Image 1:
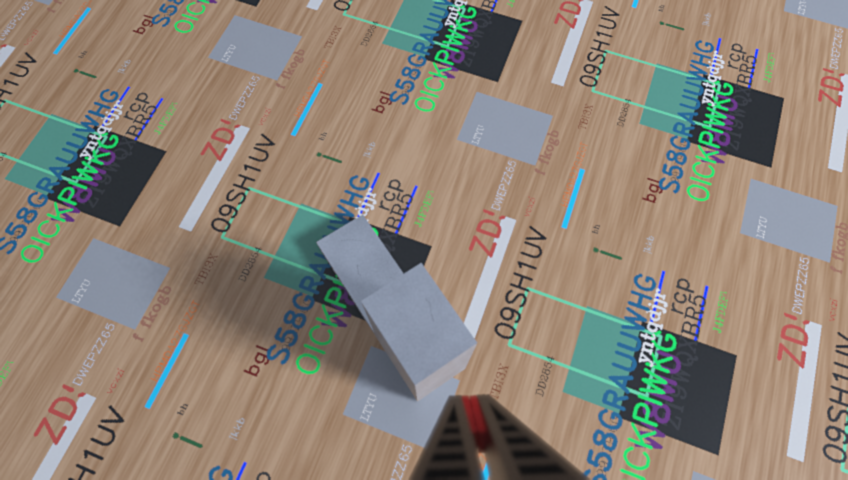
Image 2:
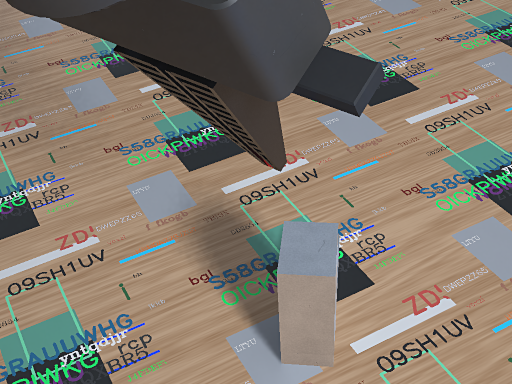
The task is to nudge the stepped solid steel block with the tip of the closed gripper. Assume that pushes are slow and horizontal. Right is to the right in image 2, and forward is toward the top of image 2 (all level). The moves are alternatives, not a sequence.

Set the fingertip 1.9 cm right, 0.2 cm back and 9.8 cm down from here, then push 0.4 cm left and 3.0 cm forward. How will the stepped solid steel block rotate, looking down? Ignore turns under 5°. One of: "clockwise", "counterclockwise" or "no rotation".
no rotation

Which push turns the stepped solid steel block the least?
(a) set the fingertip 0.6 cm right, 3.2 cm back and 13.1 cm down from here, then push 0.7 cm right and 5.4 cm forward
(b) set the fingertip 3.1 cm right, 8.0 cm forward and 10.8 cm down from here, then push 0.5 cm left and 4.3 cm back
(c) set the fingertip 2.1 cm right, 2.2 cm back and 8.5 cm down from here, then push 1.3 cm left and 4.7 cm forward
(a)

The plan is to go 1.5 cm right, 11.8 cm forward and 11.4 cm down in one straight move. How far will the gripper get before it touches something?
All the way

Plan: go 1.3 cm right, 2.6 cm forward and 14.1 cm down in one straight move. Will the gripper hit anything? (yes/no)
yes

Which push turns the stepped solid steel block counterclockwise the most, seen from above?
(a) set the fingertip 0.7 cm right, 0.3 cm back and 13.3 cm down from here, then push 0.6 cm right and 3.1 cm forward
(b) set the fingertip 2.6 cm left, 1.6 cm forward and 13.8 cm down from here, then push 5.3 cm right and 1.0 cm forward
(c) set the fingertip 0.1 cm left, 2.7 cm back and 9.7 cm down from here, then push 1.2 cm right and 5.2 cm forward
(b)

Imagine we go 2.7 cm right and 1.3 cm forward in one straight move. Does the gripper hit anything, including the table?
No

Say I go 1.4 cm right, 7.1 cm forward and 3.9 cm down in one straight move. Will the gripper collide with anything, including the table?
No.
